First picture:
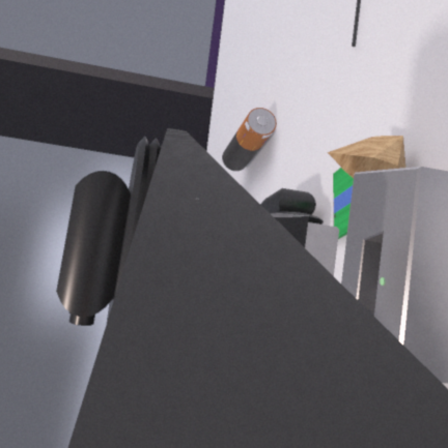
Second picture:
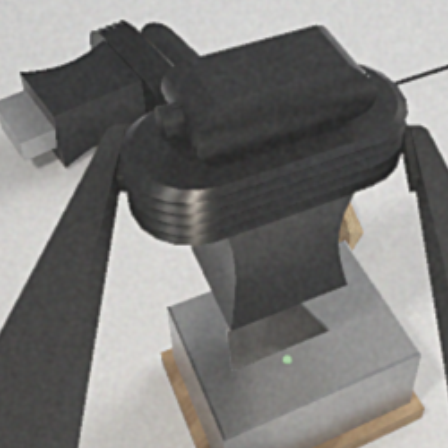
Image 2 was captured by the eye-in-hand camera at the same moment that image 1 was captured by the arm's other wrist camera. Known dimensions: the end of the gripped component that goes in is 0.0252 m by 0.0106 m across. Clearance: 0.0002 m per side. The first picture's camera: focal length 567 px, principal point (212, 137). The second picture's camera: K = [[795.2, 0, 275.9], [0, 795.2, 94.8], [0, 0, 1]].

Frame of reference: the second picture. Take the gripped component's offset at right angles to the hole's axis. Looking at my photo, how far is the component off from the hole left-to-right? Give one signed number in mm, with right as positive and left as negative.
-1.2 mm

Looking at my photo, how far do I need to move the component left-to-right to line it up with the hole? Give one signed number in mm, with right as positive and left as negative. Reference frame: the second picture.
+1.2 mm

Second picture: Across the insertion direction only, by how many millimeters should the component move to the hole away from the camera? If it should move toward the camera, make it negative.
-2.1 mm
